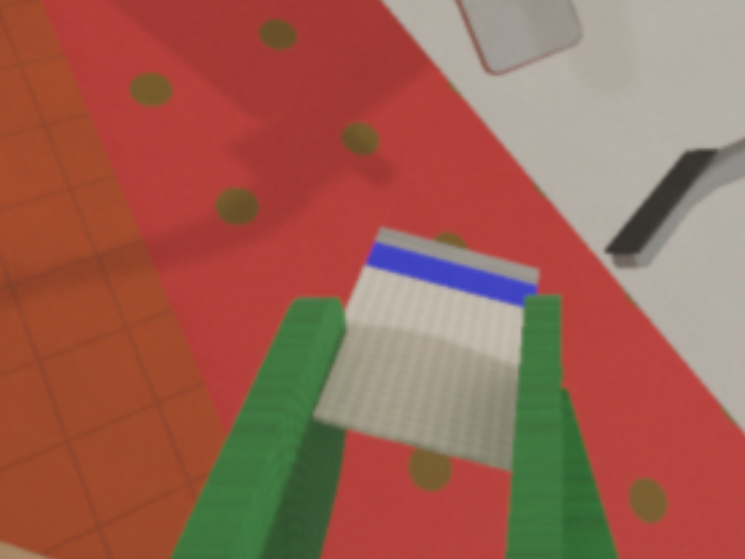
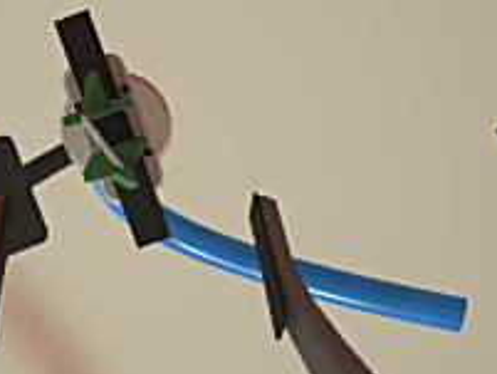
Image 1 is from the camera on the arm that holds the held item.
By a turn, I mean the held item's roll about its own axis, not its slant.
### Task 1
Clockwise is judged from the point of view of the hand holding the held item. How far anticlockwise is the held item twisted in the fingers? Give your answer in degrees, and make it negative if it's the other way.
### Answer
-16

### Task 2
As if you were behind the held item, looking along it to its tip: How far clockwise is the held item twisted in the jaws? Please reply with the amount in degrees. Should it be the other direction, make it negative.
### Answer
16

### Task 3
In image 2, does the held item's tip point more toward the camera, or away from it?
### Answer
toward

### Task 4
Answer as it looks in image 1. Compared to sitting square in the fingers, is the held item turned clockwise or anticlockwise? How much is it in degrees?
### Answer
16° clockwise
